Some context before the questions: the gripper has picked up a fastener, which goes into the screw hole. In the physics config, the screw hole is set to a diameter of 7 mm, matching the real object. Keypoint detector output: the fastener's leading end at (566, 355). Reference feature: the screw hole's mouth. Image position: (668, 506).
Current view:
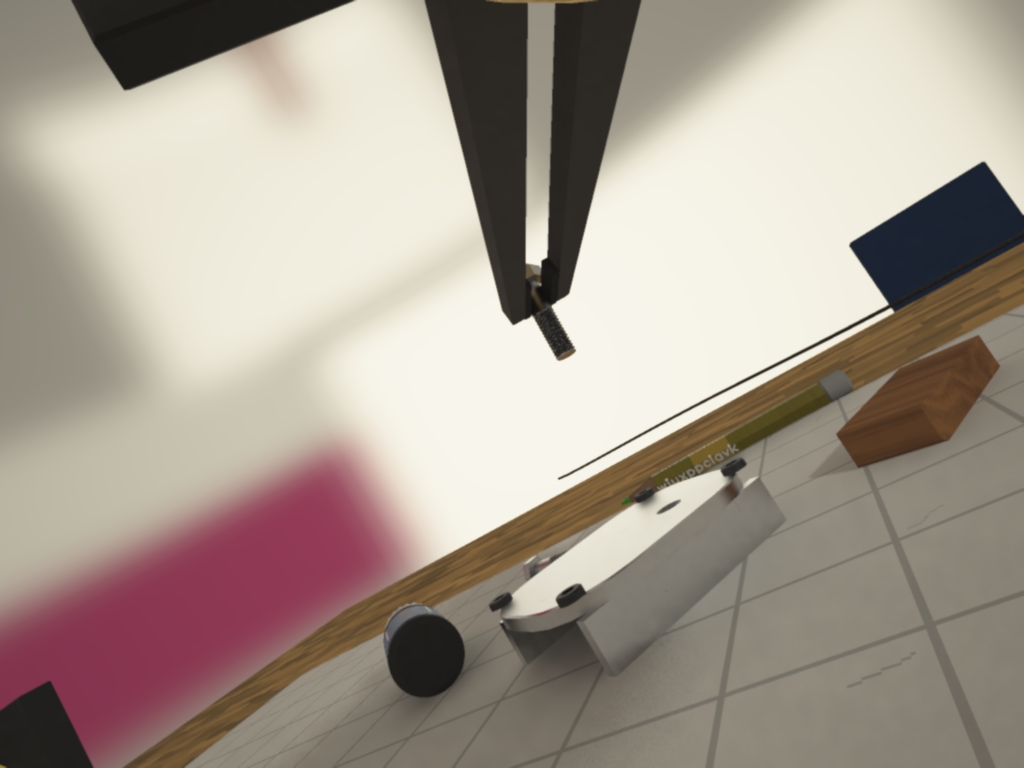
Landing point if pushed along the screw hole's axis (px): (661, 507)

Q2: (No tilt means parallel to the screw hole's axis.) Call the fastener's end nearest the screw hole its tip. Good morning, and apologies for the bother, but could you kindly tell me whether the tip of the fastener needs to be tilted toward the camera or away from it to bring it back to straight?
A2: Away
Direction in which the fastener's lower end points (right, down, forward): [0.45, 0.86, -0.25]
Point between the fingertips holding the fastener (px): (535, 305)

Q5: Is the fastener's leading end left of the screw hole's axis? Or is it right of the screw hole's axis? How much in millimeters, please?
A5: Left, 1.7 mm

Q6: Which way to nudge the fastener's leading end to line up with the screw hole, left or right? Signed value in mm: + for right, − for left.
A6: 1.7
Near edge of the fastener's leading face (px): (565, 353)
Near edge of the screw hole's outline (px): (670, 509)
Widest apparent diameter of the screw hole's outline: 29 px
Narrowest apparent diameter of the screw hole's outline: 5 px
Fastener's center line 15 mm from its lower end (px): (539, 307)

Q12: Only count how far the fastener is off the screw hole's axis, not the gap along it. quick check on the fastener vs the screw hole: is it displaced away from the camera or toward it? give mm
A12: away from the camera, 4.3 mm

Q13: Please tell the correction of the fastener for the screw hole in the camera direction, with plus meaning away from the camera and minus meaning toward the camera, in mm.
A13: -4.3 mm
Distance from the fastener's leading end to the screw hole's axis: 4.6 mm
